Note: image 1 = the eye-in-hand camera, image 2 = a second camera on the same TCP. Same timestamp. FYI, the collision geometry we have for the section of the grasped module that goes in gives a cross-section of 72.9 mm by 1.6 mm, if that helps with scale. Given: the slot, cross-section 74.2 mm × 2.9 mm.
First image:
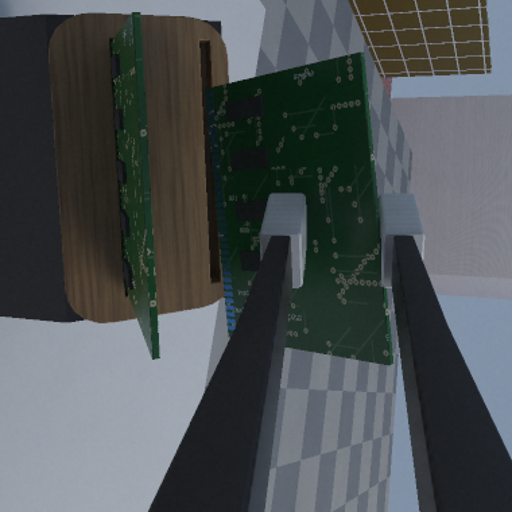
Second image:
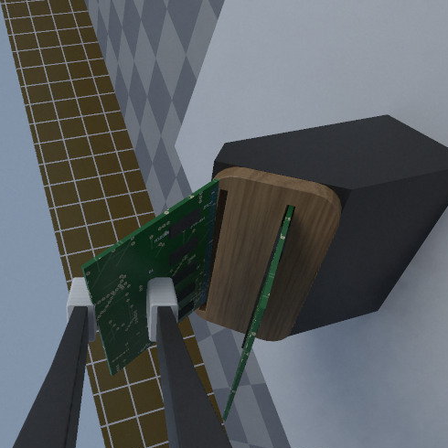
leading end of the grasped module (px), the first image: [218, 212]
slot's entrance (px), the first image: [210, 163]
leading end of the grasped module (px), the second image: [210, 249]
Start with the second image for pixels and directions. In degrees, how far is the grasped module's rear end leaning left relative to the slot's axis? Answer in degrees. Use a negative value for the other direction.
24
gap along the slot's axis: 9 mm
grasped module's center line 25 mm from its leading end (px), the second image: [165, 282]
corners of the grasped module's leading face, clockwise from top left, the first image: [204, 94], [208, 94], [231, 330], [227, 332]
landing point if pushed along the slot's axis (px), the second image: [216, 236]
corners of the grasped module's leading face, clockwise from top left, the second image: [216, 181], [219, 183], [206, 299], [204, 297]
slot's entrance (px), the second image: [211, 259]
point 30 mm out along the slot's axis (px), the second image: [190, 307]
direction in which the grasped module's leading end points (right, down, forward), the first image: [-0.78, 0.07, 0.63]
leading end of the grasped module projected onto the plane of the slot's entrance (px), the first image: [211, 208]
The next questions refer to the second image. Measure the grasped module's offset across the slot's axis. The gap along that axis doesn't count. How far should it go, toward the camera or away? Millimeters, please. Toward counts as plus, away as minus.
-14 mm
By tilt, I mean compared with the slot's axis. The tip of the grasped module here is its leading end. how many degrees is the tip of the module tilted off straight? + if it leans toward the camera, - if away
+12°
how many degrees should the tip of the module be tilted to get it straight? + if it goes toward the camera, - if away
-12°
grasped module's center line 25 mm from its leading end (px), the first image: [278, 211]
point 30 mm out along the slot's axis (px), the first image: [236, 172]
